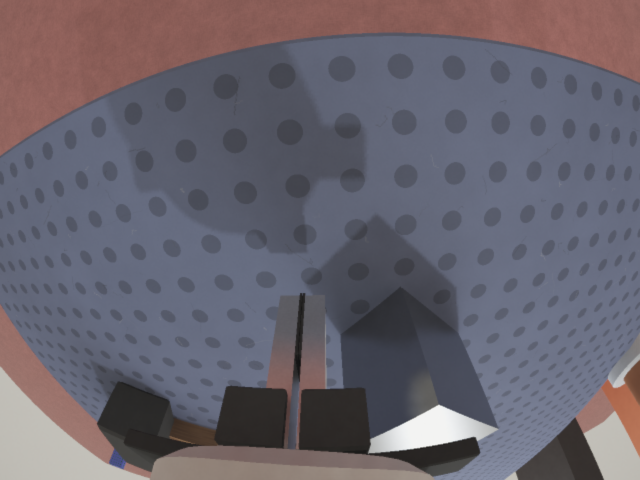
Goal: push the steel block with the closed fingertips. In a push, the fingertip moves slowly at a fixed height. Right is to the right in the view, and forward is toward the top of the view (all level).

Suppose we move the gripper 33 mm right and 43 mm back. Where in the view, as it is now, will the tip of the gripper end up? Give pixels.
(370, 368)

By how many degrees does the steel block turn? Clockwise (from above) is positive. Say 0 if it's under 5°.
-17

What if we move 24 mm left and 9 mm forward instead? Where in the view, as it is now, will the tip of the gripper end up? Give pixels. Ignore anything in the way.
(244, 290)
